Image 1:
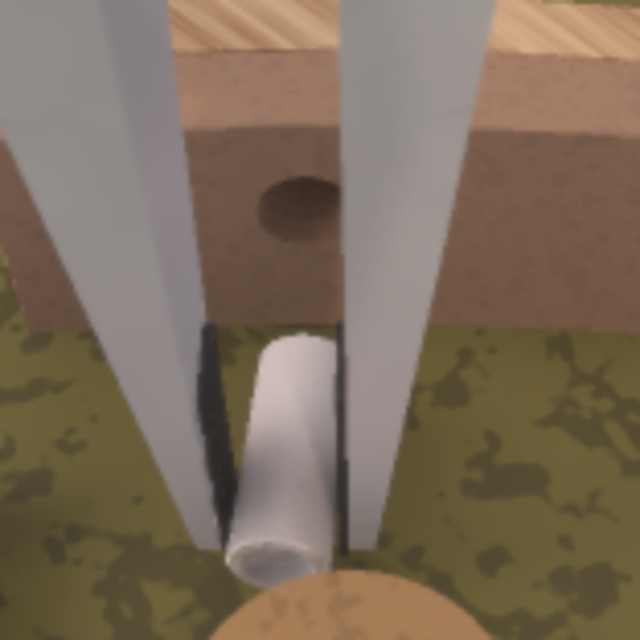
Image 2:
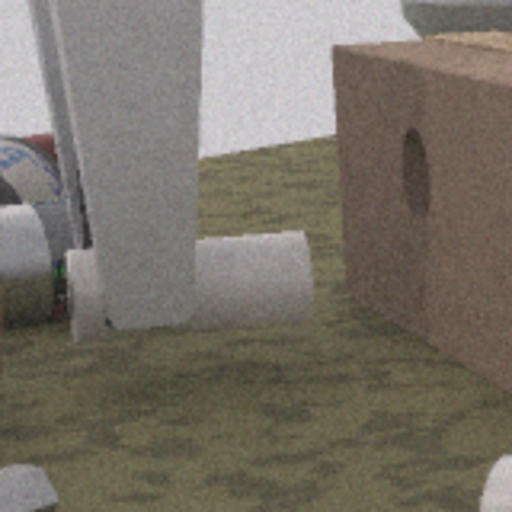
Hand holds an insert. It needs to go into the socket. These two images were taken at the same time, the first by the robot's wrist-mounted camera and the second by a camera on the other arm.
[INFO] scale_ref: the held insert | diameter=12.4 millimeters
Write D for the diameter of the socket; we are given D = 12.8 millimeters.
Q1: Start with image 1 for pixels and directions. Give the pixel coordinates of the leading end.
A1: x=307, y=365
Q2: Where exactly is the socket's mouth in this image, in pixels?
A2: x=306, y=211
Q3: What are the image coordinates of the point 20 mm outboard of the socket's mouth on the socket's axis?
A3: x=301, y=327
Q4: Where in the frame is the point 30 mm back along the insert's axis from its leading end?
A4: x=278, y=563
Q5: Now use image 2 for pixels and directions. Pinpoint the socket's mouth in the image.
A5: x=415, y=175
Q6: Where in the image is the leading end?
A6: x=305, y=277
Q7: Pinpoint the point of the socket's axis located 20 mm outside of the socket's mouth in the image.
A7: x=270, y=188
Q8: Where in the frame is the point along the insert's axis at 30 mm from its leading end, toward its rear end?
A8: x=75, y=297
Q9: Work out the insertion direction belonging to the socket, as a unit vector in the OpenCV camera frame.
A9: [0.92, -0.11, 0.38]
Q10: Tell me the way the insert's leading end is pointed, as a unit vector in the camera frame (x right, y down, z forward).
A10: [0.95, -0.09, 0.29]
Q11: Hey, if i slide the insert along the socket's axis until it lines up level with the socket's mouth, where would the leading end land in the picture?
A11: x=421, y=265
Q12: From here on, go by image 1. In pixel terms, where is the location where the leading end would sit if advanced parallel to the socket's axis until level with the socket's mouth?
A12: x=311, y=274
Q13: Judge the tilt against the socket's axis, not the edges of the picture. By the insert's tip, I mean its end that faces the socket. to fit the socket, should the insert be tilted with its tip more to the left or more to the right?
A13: left
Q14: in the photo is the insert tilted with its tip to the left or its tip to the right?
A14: right
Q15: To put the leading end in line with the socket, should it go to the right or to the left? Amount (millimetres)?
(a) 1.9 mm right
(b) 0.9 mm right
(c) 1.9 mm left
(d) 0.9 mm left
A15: d
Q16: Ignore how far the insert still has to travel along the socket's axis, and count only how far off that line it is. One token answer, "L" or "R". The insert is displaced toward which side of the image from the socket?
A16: R
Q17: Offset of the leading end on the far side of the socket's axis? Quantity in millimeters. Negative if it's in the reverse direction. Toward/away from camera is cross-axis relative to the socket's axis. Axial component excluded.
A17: 12.3
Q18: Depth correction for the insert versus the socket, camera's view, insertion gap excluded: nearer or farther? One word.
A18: nearer
